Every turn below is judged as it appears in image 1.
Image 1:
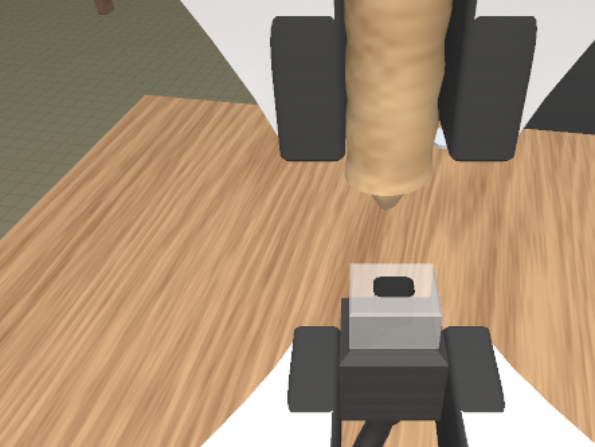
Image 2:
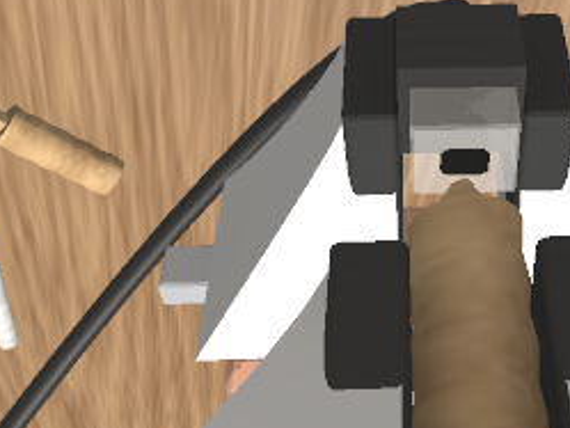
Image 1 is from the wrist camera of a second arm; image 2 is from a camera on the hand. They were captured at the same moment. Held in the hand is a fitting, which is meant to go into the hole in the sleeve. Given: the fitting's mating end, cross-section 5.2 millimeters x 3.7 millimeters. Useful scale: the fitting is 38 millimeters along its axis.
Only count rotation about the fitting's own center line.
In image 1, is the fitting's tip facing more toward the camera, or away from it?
away

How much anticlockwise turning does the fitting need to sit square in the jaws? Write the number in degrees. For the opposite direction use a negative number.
-32

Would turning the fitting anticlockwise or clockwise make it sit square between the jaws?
clockwise

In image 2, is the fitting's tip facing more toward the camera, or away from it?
away
